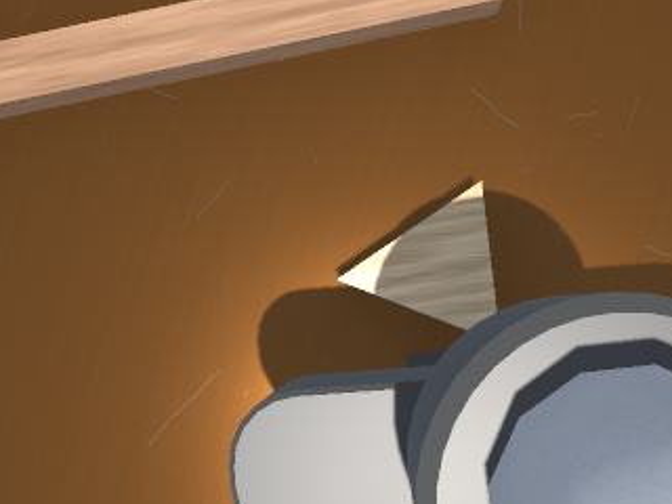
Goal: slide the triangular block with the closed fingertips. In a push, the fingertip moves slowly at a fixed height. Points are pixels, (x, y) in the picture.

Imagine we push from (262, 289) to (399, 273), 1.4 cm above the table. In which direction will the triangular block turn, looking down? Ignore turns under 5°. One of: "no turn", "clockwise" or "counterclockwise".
no turn
